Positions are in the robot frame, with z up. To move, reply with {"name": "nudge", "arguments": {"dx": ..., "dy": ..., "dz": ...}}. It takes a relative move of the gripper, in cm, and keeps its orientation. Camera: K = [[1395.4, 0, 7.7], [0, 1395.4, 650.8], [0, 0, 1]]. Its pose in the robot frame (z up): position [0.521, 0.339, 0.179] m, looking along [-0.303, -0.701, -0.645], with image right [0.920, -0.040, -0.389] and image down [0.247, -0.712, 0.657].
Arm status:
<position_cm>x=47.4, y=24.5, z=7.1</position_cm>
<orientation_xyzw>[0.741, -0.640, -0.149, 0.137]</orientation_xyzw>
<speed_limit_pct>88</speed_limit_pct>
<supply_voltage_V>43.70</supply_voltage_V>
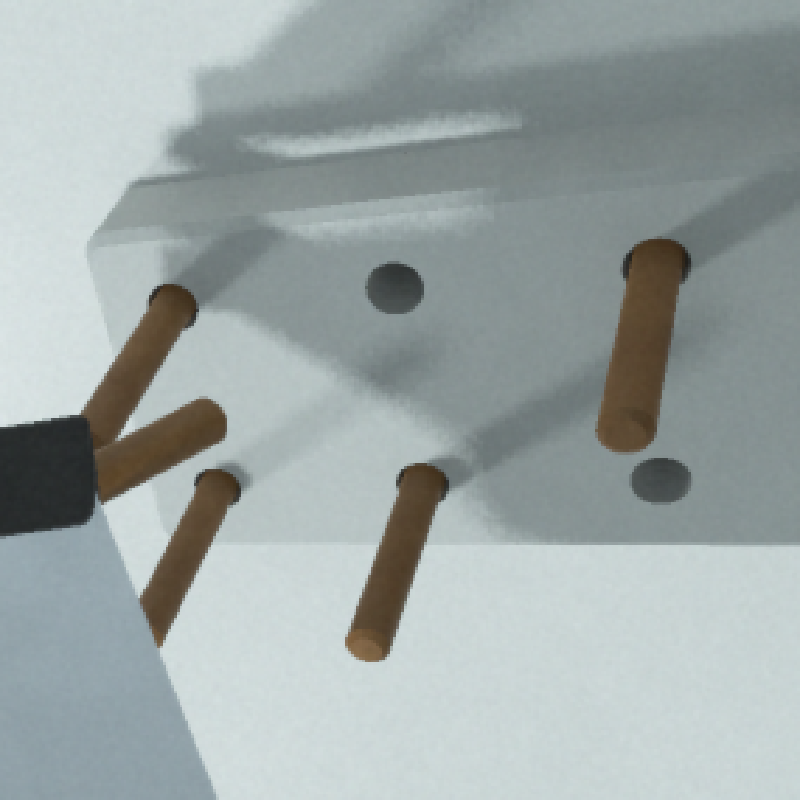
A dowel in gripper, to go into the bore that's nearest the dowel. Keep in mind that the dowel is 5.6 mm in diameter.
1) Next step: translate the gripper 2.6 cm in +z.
{"name": "nudge", "arguments": {"dx": 0.0, "dy": 0.0, "dz": 2.6}}
